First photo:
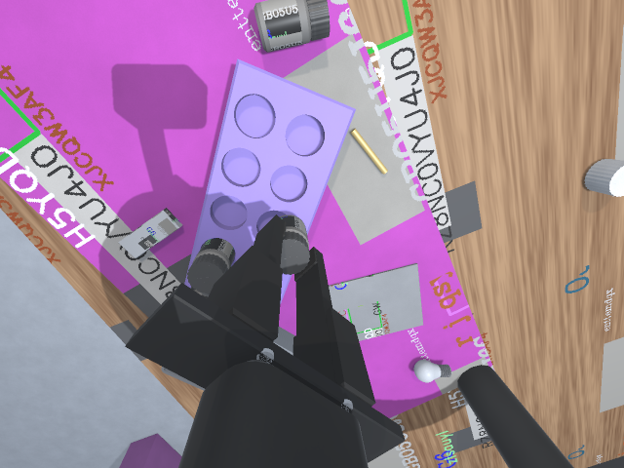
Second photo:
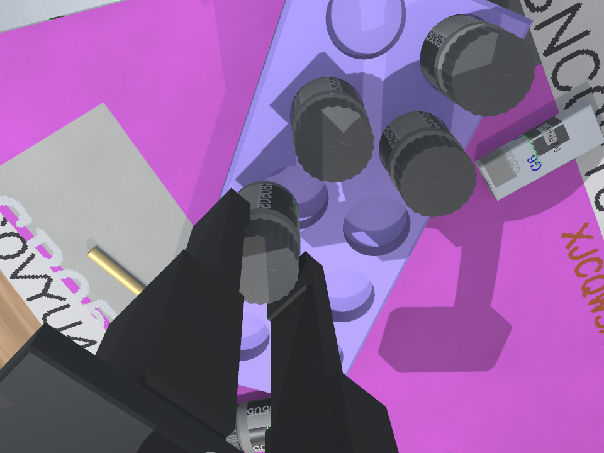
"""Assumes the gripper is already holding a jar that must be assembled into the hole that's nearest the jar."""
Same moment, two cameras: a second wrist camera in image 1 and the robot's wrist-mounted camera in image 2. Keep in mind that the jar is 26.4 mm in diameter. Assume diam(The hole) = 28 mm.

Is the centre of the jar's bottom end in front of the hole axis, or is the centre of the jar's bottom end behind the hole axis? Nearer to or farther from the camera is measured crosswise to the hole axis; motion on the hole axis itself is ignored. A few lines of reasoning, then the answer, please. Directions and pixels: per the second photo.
The second photo: leading end at (264, 211), hole at (293, 198)
The first photo: leading end at (288, 230), hole at (274, 227)
Let g be the gap along the axis, d the offset away from the second photo's camera, and s the offset to the right in the second photo
s ≈ -11.2 mm
In the second photo it looks 4.4 mm out along the axis: 0.4 g + 0.92 d + 0.06 s = 4.4
In the first photo it looks 1.4 mm out along the axis: 0.36 g - 0.93 d + 0.08 s = 1.4
Solving: g = 9.7 mm, d = 1.3 mm
=> behind
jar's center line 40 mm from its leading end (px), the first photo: (289, 253)
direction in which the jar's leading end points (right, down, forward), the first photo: [-0.09, -0.39, 0.92]
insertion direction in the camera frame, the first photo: [-0.09, -0.39, 0.92]
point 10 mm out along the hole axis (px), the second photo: (294, 209)
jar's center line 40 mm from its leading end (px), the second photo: (259, 263)
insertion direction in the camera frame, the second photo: [-0.02, -0.44, 0.90]
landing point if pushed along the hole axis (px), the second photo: (265, 200)
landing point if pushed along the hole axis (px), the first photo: (288, 225)

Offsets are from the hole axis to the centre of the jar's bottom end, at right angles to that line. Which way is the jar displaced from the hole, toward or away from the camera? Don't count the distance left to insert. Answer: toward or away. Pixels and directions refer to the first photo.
toward

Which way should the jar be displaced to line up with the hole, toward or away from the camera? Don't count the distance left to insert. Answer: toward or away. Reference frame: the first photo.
away
